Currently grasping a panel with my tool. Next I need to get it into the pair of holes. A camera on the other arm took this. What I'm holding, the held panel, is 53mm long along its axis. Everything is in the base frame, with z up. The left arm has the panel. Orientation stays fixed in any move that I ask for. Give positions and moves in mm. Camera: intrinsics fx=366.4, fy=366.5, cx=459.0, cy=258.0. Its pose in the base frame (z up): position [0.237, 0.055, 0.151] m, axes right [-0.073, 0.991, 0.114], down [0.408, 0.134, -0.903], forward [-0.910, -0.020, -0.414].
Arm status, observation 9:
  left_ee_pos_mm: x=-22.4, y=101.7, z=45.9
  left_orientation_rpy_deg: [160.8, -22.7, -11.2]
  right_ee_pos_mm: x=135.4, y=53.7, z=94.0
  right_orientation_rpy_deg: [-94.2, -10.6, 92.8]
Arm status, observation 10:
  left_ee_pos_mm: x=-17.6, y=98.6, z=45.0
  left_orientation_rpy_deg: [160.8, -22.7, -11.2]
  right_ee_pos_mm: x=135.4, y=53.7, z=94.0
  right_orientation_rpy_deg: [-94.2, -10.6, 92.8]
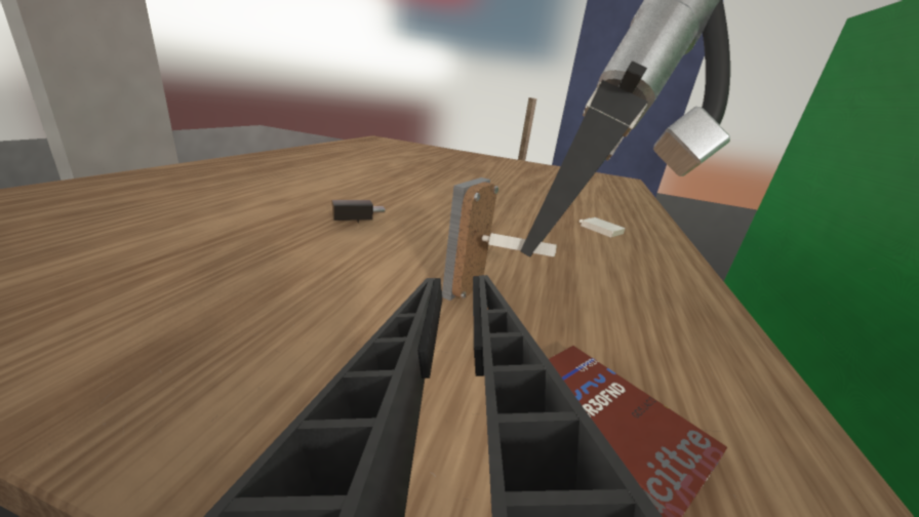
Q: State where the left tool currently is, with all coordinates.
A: x=-17.6, y=98.6, z=45.0

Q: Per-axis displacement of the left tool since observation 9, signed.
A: x=4.8, y=-3.1, z=-0.9
